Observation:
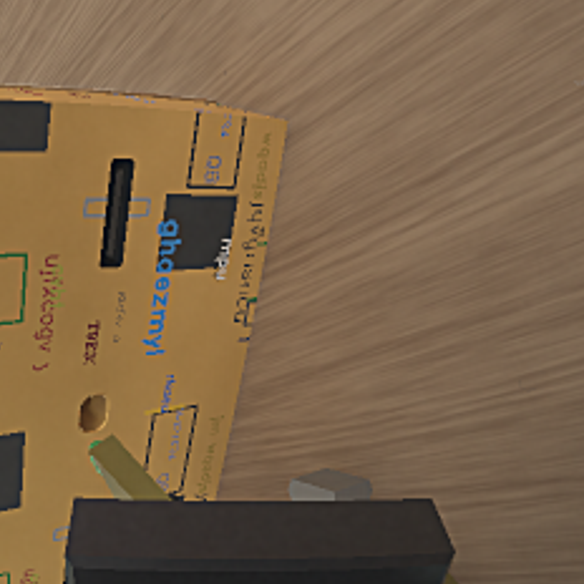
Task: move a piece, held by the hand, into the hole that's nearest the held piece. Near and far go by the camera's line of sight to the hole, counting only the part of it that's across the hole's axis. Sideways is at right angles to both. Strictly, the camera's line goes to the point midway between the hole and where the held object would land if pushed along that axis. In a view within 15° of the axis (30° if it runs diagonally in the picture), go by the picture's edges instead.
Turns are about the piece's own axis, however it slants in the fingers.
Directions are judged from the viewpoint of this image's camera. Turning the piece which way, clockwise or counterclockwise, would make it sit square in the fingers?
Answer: Clockwise
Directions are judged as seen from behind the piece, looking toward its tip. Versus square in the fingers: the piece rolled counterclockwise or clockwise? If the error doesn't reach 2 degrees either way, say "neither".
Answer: Counterclockwise
